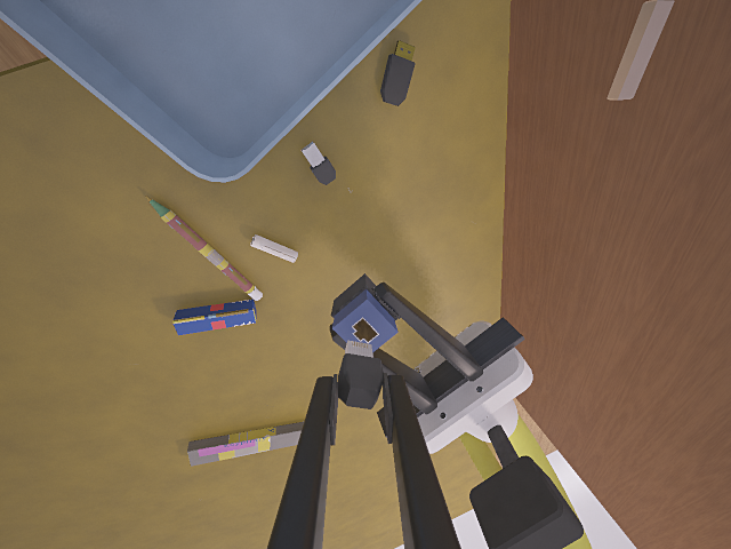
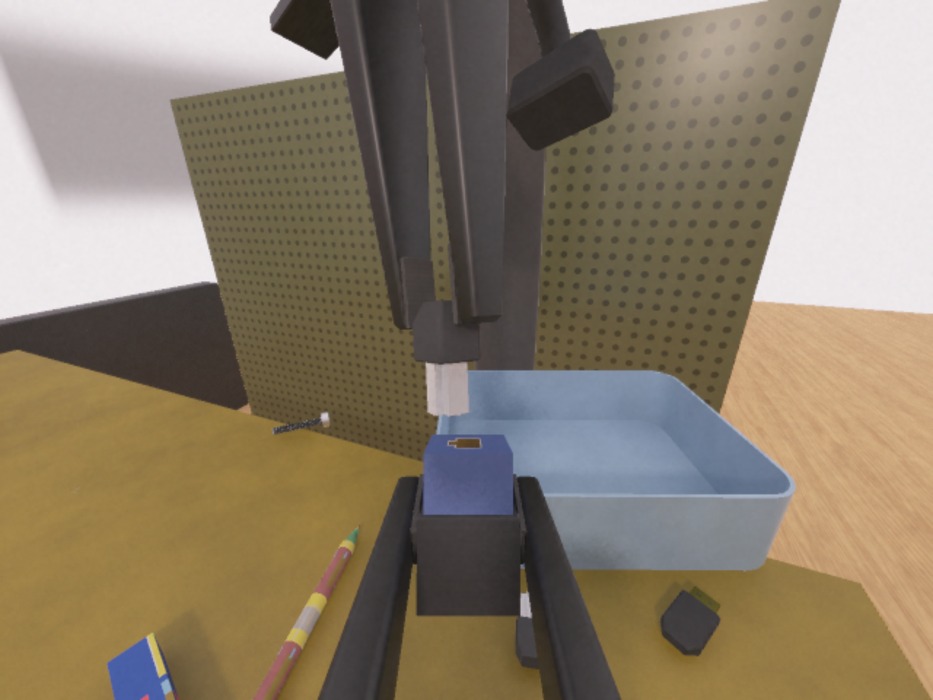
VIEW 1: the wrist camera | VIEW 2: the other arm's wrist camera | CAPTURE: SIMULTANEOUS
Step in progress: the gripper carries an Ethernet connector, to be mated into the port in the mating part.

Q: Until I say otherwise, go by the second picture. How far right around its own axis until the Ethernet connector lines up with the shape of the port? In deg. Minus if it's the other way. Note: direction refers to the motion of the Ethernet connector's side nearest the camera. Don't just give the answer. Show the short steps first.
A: Across its tip, its midline runs from (435, 414) to (460, 409)
Matched to the port, that would run from (433, 412) to (463, 411)
So it's rolled about 35° right
Answer: -35
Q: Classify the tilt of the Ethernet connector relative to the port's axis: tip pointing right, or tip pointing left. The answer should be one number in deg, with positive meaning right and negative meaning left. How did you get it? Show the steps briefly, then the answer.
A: Tip at (448, 411)
30 mm back along its center line: (444, 309)
If it were straight, that would be at (448, 310)
The difference has a component of 3.8 px left
At about 3.41 px/mm, that's 3.8 / 3.41 = 1.1 mm
Its tail end leans asin(1.1 / 30) = 2° that way, so its tip points right
Answer: 2
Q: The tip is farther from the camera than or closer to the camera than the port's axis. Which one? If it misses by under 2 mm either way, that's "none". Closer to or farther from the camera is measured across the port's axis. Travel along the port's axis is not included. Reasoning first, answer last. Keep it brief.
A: The second picture: tip at (448, 411), port at (468, 443)
The first picture: tip at (357, 347), port at (365, 330)
Let g be the gap along the axis, d the offset away from the second picture's camera, and s the offset to the right in the second picture
s ≈ -5.8 mm
In the second picture it looks 9.0 mm out along the axis: 0.98 g + 0.22 d + 0.01 s = 9.0
In the first picture it looks 7.9 mm out along the axis: 0.45 g - 0.7 d - 0.56 s = 7.9
Solving: g = 9.4 mm, d = -0.6 mm
Answer: none
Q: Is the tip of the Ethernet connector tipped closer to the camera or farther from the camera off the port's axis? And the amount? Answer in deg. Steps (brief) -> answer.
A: If it were straight, the Ethernet connector would be seen about 82° from end-on
It's seen about 77° from end-on
Its tail end leans 82 - 77 = 5° closer to the camera, so its tip points farther from the camera
Answer: farther, 5°
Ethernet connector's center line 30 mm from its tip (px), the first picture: (361, 394)
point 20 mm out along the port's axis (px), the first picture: (366, 351)
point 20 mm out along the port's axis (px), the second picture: (468, 375)
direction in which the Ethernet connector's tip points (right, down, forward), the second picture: [0.03, 1.00, 0.06]
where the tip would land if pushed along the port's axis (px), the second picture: (448, 443)
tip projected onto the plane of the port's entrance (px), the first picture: (357, 338)
